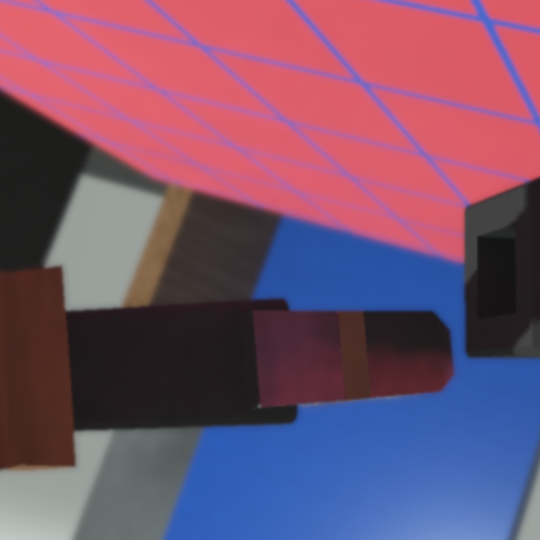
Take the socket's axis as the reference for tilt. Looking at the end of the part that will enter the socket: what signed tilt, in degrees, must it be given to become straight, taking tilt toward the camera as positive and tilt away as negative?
17°
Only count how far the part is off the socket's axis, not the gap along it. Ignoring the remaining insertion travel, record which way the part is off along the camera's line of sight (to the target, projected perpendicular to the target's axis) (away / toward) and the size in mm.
Away, 5 mm
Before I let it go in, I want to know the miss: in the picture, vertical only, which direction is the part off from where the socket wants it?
Down
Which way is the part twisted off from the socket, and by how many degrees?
Counterclockwise, 4°
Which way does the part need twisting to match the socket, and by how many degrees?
Clockwise, 4°
